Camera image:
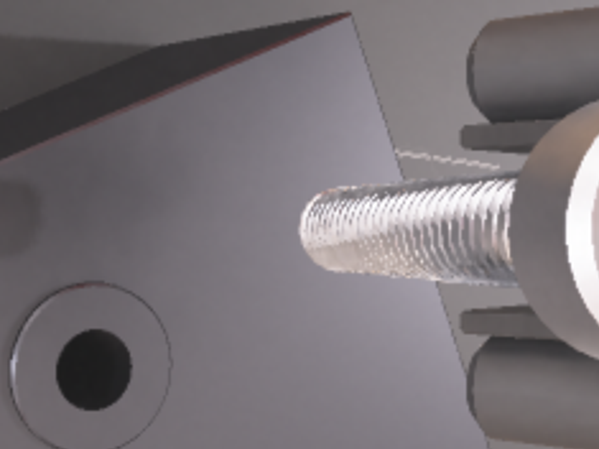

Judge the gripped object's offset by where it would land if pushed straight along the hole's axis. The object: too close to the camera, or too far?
Too far
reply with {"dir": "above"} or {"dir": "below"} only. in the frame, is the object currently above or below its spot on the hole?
{"dir": "above"}
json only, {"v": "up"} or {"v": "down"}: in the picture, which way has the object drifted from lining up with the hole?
{"v": "up"}
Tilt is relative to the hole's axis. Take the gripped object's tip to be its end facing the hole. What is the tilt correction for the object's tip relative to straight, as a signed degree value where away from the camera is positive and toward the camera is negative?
-15°
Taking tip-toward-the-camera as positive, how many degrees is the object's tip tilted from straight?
-15 degrees
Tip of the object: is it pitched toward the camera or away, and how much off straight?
Away, 15°
